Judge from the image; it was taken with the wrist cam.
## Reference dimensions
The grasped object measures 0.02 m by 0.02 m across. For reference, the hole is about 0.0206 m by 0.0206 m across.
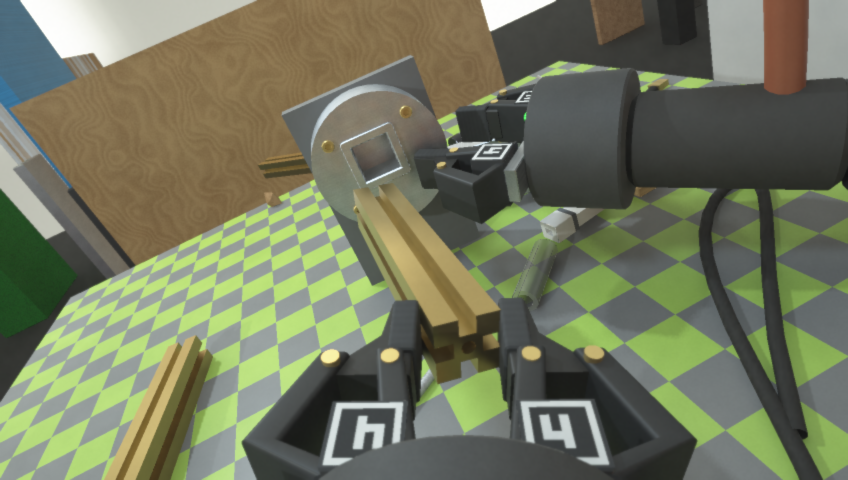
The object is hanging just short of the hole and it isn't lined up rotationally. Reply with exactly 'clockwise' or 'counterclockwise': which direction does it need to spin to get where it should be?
counterclockwise
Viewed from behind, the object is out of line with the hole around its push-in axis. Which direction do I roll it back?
Counterclockwise
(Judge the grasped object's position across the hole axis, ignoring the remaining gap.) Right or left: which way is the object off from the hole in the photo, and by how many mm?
Left, 8.8 mm
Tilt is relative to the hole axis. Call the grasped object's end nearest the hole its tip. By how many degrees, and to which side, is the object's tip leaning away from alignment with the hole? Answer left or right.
6 degrees, left
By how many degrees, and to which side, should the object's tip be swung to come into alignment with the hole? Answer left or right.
6 degrees, right
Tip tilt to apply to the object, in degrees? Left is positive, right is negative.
-6°
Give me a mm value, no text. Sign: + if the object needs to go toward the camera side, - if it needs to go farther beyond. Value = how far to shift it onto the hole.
13.0
